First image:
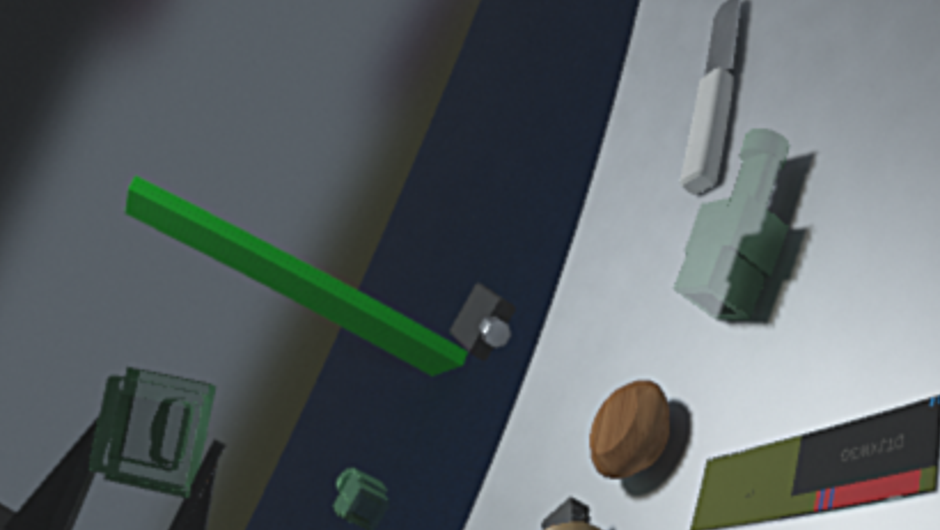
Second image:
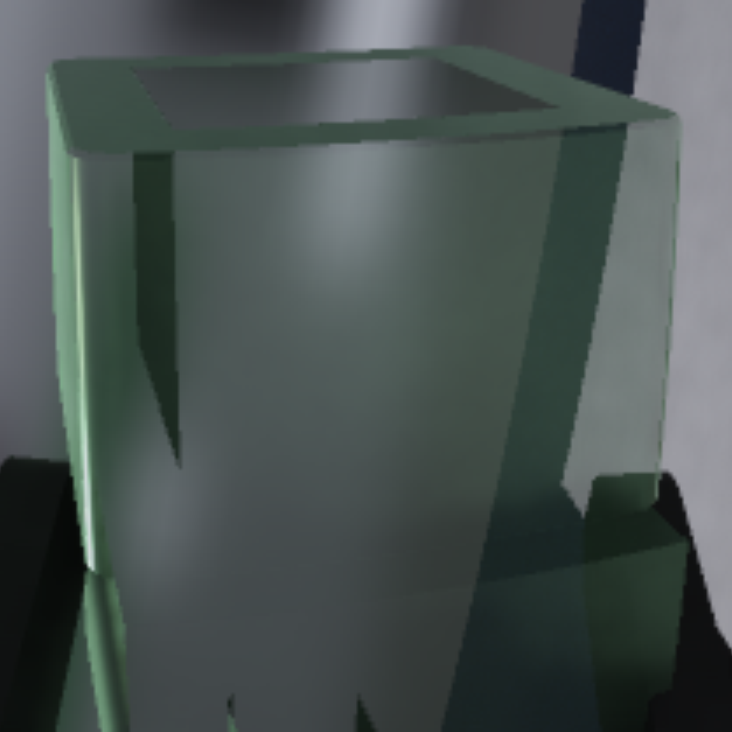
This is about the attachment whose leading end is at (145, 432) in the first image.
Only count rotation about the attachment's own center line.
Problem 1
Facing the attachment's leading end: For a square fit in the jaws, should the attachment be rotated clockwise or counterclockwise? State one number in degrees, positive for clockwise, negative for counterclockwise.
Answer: 15

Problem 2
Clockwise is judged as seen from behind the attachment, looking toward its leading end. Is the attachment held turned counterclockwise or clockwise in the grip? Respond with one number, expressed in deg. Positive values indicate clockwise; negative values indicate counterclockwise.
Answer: 15
